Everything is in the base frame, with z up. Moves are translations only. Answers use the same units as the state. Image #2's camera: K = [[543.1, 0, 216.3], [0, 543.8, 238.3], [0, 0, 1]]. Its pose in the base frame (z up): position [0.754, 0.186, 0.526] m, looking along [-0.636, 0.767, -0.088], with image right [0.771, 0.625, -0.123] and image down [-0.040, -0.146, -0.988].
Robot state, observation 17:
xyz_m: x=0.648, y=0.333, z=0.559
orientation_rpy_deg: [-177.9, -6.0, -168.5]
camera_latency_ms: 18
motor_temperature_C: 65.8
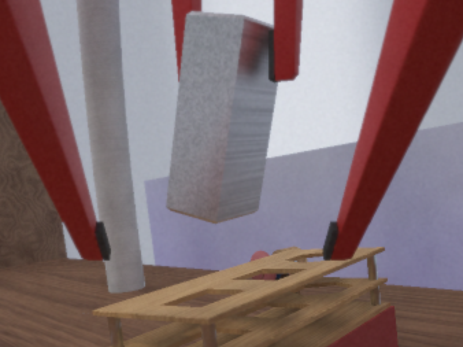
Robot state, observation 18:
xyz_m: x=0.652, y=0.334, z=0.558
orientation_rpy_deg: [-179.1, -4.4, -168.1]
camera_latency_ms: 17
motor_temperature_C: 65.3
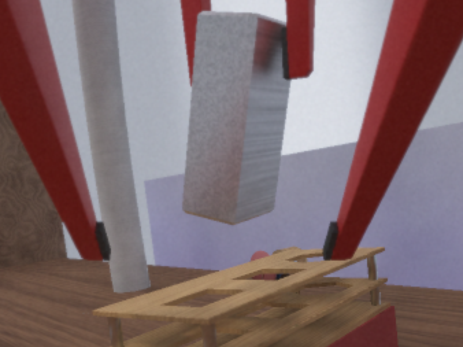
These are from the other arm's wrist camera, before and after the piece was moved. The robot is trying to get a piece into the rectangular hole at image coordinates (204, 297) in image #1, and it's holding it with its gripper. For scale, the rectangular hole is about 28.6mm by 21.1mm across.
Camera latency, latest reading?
17 ms
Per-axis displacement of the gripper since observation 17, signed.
x=0.004, y=0.001, z=-0.001
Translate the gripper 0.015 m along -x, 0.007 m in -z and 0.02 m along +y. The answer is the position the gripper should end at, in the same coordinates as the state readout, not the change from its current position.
x=0.637, y=0.354, z=0.551
